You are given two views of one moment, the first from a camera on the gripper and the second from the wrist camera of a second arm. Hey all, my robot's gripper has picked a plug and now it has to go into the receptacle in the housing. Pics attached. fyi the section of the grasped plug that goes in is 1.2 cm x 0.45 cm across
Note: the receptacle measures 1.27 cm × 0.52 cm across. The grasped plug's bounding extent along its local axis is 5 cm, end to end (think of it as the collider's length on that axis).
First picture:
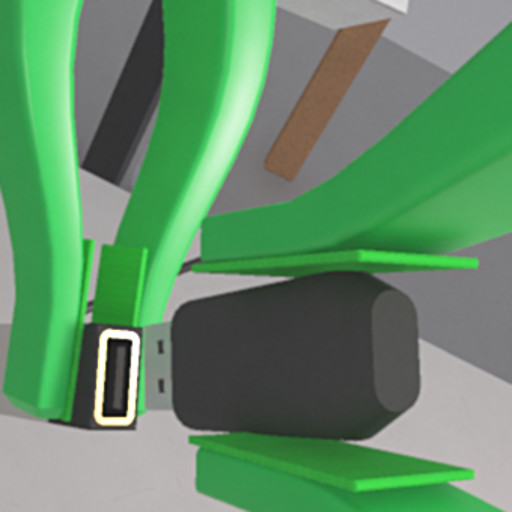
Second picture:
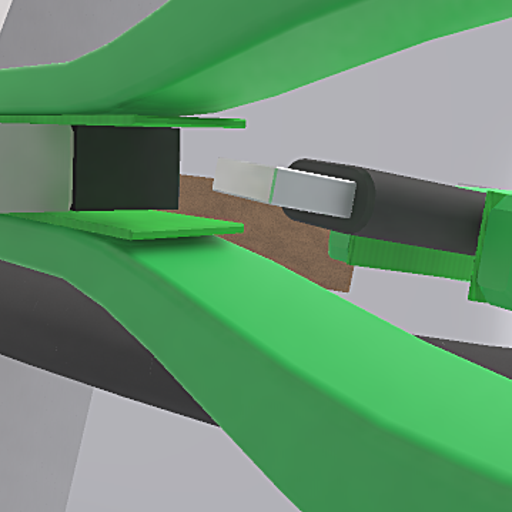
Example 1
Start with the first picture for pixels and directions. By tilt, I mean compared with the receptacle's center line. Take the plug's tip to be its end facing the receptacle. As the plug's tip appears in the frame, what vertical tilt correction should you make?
Tip tilted up
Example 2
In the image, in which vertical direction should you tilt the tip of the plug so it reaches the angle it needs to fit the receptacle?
Up
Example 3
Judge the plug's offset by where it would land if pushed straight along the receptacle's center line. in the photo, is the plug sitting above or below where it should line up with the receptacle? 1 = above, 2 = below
1
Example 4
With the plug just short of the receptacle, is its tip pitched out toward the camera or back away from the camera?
Back away from the camera
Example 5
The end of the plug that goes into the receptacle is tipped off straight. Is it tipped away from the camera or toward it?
away
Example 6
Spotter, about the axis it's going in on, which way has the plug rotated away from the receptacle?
Counterclockwise
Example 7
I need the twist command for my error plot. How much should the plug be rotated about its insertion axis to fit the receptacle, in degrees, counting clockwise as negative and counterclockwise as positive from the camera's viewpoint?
-4°
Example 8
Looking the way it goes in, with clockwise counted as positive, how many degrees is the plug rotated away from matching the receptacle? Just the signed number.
-4
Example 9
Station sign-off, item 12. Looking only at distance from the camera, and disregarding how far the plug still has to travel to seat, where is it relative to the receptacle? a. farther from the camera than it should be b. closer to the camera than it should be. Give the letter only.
b
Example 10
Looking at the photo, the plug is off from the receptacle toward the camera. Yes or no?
Yes
